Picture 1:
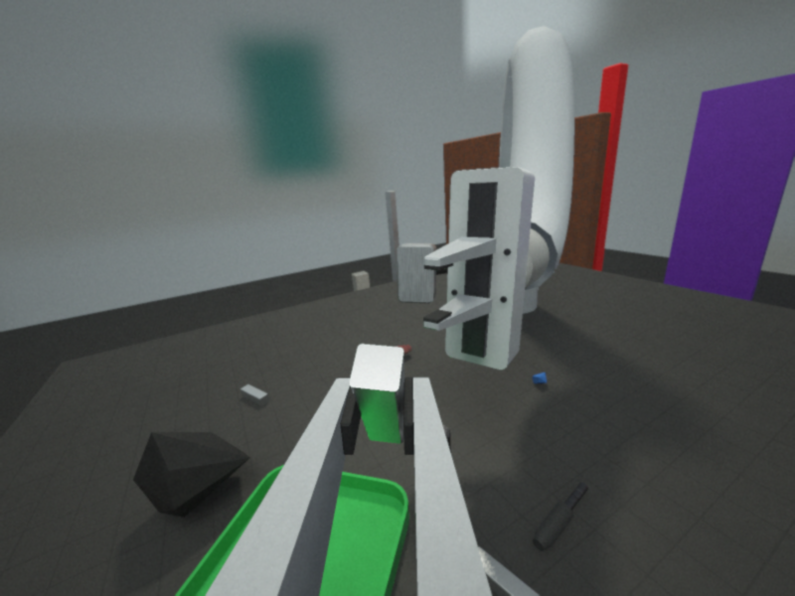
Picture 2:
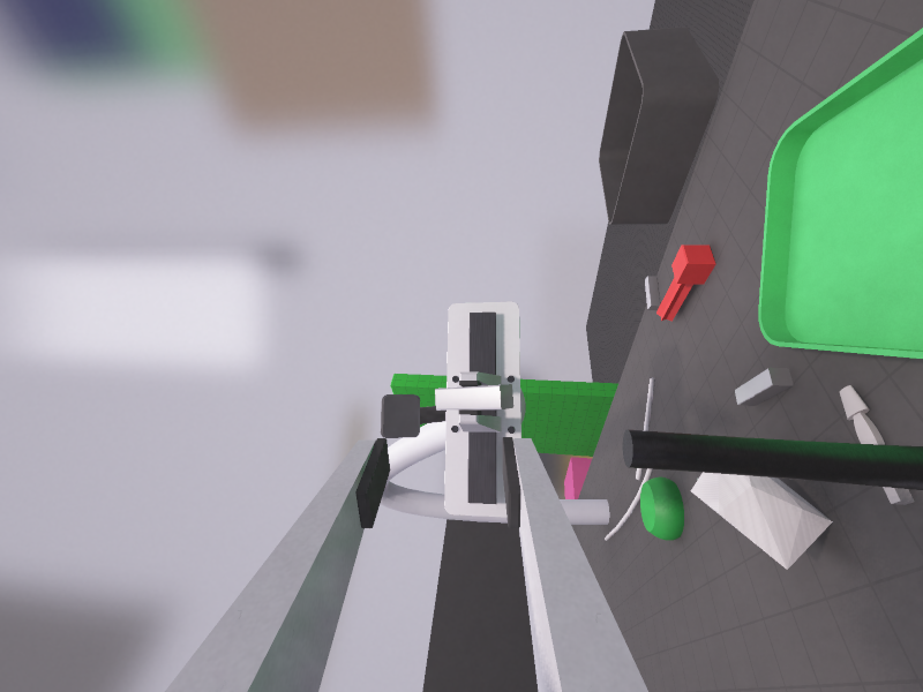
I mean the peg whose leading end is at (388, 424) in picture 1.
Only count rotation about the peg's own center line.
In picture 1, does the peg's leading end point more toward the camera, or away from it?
Away
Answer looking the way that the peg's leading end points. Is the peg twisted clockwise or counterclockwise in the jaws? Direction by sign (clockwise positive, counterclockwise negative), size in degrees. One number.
7
